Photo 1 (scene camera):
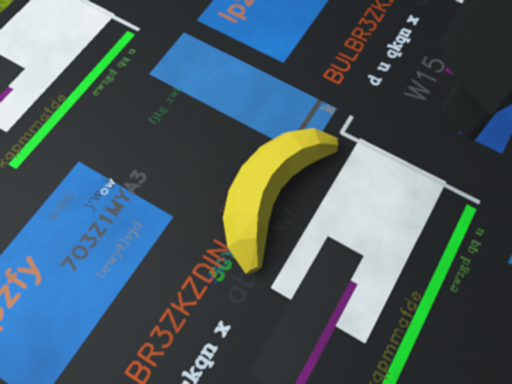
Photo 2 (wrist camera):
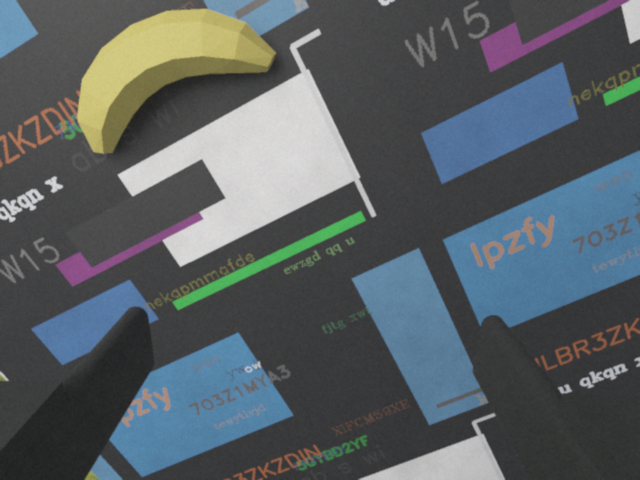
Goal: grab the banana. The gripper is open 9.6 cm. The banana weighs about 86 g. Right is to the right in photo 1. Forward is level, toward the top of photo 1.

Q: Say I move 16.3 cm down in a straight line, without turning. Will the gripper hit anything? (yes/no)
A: no
